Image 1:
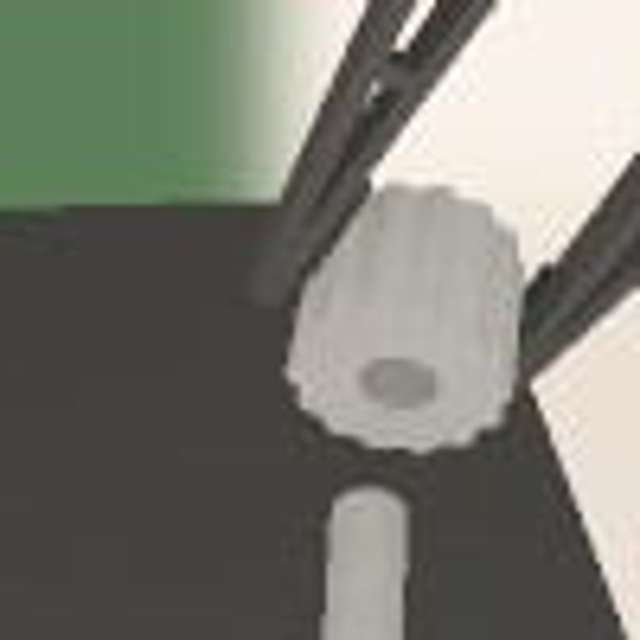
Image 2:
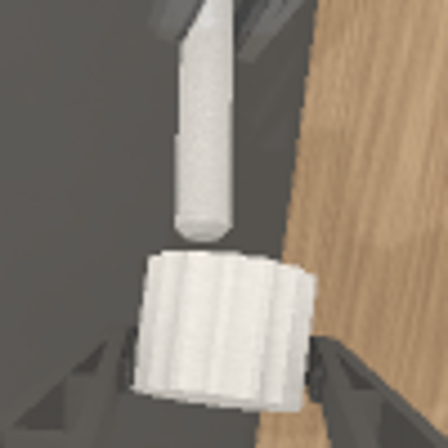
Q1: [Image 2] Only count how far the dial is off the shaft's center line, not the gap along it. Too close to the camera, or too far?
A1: Too close.

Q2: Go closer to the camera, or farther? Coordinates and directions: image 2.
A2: Farther.

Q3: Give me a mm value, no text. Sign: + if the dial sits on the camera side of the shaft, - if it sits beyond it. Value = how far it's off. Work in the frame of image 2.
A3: 11.1

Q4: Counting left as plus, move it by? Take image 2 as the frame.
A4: 4.5 mm

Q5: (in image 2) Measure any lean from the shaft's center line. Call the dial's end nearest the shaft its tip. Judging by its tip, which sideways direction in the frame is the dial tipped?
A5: Right

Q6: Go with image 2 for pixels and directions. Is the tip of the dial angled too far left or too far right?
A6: Too far right
